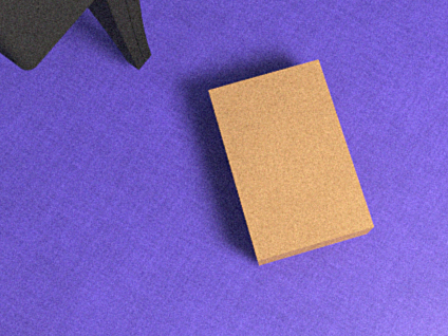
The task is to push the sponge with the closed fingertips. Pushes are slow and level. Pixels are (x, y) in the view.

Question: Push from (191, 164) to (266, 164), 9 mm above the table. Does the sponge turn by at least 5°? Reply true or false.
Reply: false
